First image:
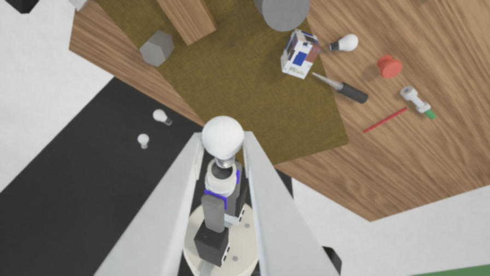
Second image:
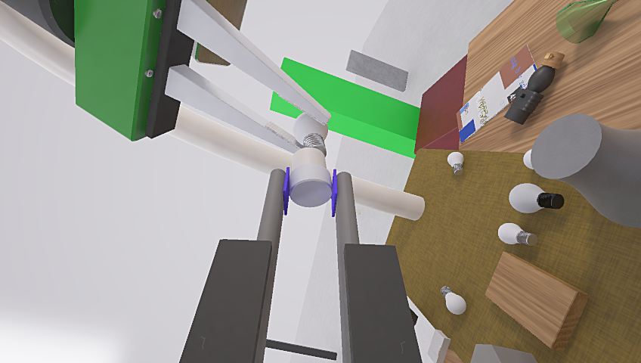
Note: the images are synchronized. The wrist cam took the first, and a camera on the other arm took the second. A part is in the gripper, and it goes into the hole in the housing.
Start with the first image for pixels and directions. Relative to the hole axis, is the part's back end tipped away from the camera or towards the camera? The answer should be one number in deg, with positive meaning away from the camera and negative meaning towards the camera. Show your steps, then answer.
If it were straight, the part would be seen about 29° from end-on
It's seen about 28° from end-on
Its back end leans 29 - 28 = 1° towards the camera, so its leading end points away from the camera
=> -1

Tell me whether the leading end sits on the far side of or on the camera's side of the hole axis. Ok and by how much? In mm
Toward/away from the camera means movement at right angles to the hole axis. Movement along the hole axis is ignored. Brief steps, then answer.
The first image: leading end at (225, 159), hole at (222, 169)
The second image: leading end at (316, 154), hole at (308, 160)
Let g be the gap along the axis, d the offset away from the first image's camera, and s the offset to the right in the first image
s ≈ 1.2 mm
In the first image it looks 5.9 mm out along the axis: 0.44 g + 0.9 d - 0.01 s = 5.9
In the second image it looks 2.7 mm out along the axis: 0.68 g - 0.29 d + 0.67 s = 2.7
Solving: g = 4.6 mm, d = 4.3 mm
=> 4.3 mm to the far side
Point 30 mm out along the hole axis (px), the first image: (224, 143)
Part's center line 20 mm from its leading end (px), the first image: (223, 142)
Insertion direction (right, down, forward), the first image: [-0.13, 0.56, 0.82]
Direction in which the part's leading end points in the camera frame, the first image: [-0.02, 0.55, 0.84]
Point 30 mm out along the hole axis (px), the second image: (305, 125)
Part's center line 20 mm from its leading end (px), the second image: (311, 134)
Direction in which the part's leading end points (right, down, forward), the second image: [0.15, 0.67, -0.73]
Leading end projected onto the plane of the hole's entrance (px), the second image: (316, 160)
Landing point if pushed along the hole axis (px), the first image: (224, 163)
